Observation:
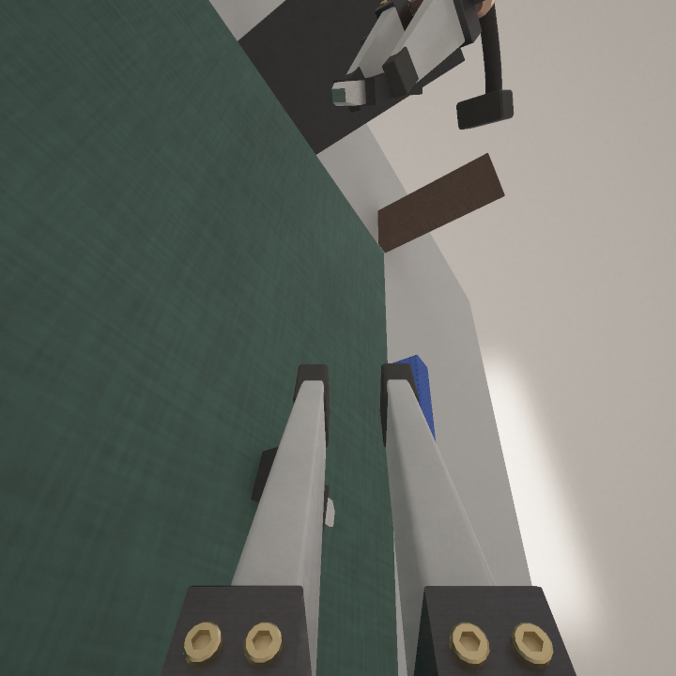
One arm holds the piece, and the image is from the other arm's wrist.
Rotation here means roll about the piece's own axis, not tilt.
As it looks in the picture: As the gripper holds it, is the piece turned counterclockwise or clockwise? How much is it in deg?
Clockwise, 12 degrees

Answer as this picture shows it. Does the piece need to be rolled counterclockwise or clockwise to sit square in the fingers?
Counterclockwise

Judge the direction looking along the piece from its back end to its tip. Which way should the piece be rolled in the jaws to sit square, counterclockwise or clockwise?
Clockwise
